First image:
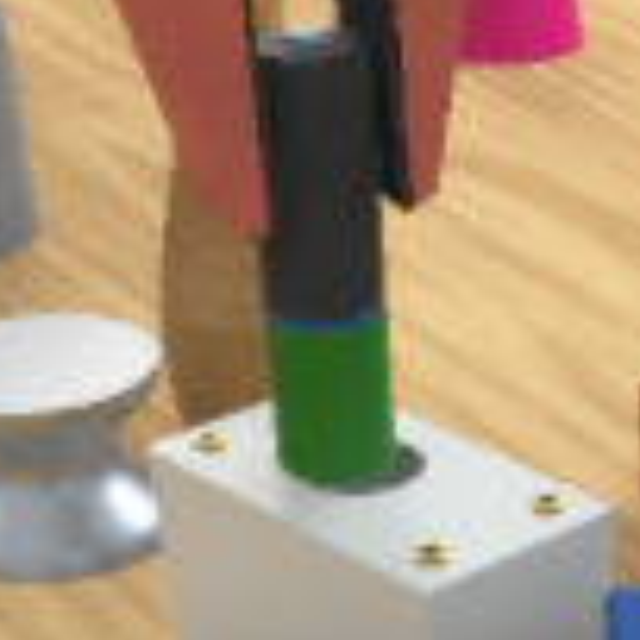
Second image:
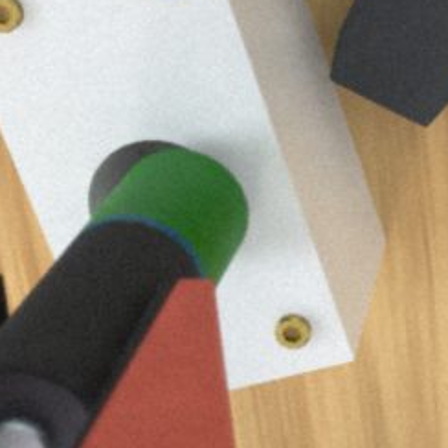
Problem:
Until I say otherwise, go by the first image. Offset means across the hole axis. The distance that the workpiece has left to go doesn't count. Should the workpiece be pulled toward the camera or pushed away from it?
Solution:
pushed

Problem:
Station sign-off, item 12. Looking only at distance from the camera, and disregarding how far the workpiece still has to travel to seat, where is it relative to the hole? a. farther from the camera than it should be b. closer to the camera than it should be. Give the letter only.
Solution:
b

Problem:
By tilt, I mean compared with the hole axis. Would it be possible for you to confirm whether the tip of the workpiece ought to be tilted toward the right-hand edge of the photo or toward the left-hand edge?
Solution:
It ought to be tilted toward the right-hand edge.

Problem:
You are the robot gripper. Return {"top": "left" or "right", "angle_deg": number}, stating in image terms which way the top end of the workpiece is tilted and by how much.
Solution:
{"top": "right", "angle_deg": 2}

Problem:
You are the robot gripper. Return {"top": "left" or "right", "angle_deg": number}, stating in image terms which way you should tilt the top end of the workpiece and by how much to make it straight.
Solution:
{"top": "left", "angle_deg": 2}

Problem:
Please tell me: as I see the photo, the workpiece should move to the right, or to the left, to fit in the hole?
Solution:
To the right

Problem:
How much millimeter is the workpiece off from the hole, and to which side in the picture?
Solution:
2.9 mm to the left
